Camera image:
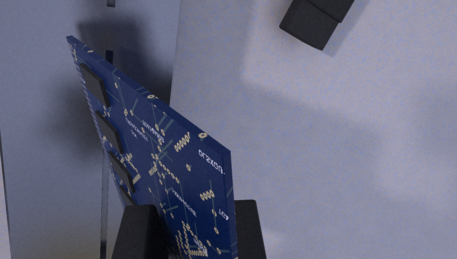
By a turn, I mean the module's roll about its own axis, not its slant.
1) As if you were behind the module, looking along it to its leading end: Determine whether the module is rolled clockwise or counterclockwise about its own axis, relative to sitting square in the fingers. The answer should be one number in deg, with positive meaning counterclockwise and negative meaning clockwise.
+1.7

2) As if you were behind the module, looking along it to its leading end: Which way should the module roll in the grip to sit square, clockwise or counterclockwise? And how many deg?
Clockwise, 1.7°

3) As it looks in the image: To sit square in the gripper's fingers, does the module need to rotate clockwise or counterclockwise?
Clockwise

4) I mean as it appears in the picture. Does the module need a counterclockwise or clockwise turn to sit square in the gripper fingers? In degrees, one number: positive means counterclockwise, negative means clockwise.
-1.7
